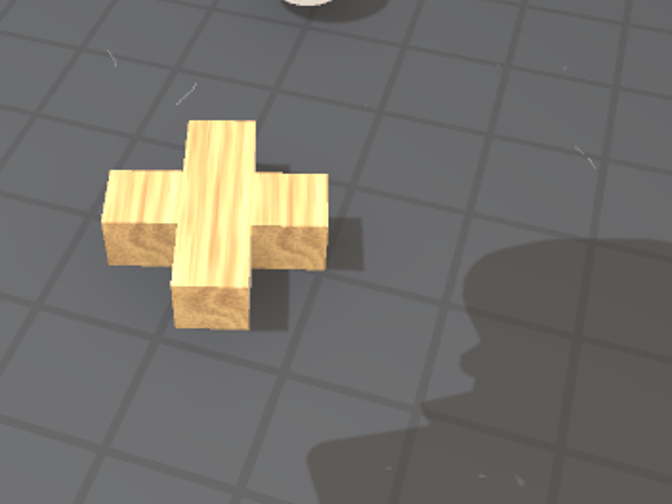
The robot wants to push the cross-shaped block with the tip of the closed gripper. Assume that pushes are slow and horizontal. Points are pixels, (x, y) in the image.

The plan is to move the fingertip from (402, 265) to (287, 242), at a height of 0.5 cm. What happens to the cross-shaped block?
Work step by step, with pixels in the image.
In the image, it goes mostly left.
The center of mass is at (217, 219). Projected to the push's height, it's at (217, 231).
The push's line passes through the center of mass.
Pushing left, through the center of mass, slides it with almost no turn.
Answer: It slides along with almost no turn.
